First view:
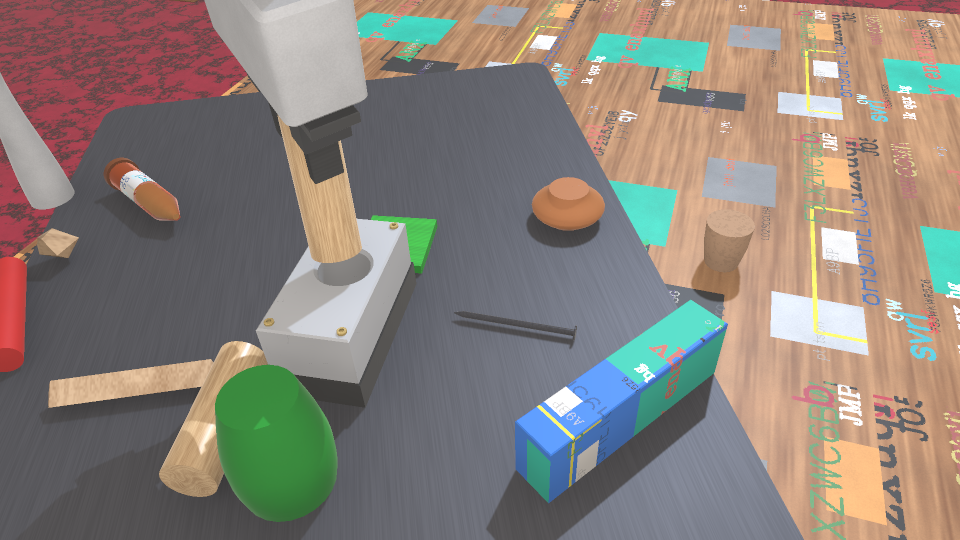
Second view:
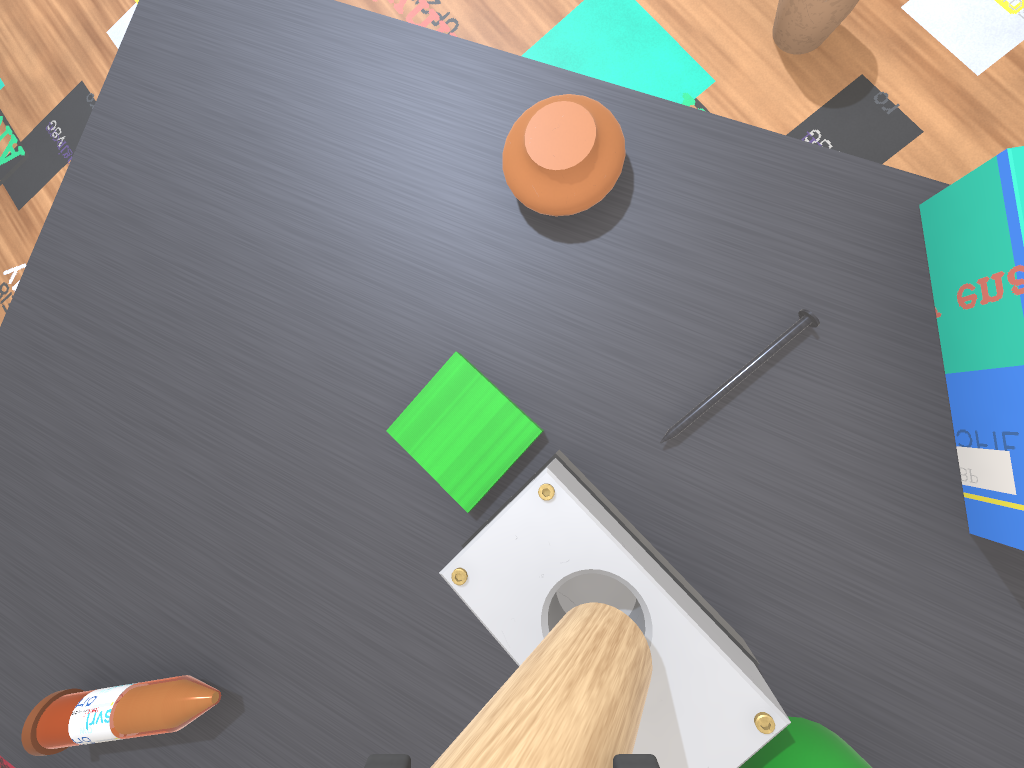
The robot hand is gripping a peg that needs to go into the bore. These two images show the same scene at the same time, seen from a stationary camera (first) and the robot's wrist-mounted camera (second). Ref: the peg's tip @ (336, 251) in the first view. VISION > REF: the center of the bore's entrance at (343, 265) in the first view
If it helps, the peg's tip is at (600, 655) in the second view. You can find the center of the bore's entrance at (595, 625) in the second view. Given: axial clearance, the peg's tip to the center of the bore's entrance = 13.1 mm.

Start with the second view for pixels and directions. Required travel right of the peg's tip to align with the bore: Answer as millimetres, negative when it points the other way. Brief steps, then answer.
Tip at (600, 655), bore at (595, 625)
Gap along the axis ≈ 13.1 mm
Pushed straight in, it lands at (600, 633)
Its miss has a component of 4.7 px right
Scale that way ≈ 3.25 px/mm
Offset = 4.7 / 3.25 = 1.4 mm
Answer: -1.4

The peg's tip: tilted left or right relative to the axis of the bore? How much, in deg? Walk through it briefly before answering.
Tip at (600, 655)
30 mm back along its center line: (572, 708)
If it were straight, that would be at (602, 725)
The difference has a component of 29.7 px left
At about 4.55 px/mm, that's 29.7 / 4.55 = 6.5 mm
Its tail end leans asin(6.5 / 30) = 13° that way, so its tip points right
Answer: 13 deg right

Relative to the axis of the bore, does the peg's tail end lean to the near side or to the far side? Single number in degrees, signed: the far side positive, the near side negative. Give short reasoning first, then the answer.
Tip at (600, 655)
30 mm back along its center line: (572, 708)
If it were straight, that would be at (602, 725)
The difference has a component of 10.6 px to the near side
At about 4.66 px/mm, that's 10.6 / 4.66 = 2.3 mm
Its tail end leans asin(2.3 / 30) = 4° that way, so its tip points to the far side
Answer: -4

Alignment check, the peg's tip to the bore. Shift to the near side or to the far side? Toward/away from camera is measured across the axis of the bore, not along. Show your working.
The second view: tip at (600, 655), bore at (595, 625)
The first view: tip at (336, 251), bore at (343, 265)
Let g be the gap along the axis, d the offset away from the second view's camera, and s the offset to the right in the second view
s ≈ 1.4 mm
In the second view it looks 7.5 mm out along the axis: 0.4 g + 0.92 d - 0.01 s = 7.5
In the first view it looks 8.9 mm out along the axis: 0.78 g - 0.18 d - 0.6 s = 8.9
Solving: g = 13.1 mm, d = 2.5 mm
Answer: Near side

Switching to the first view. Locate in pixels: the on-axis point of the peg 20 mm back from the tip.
(329, 218)

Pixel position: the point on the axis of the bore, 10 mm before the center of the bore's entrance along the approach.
(340, 252)

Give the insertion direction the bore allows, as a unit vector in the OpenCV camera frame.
[0.04, 0.75, 0.66]

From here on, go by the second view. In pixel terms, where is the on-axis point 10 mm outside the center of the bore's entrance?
(595, 640)

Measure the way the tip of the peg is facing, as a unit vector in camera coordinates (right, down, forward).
[0.39, 0.13, 0.91]

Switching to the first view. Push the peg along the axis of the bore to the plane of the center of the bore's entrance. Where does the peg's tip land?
(340, 268)
